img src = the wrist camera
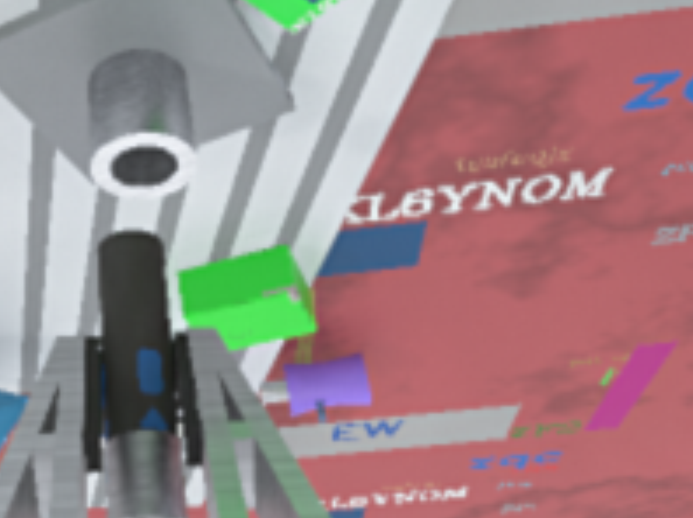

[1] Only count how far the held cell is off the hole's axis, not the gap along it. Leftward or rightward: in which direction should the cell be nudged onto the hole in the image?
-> Rightward
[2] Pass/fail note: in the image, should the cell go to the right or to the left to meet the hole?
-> To the right
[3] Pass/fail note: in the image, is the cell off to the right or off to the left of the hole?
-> Off to the left
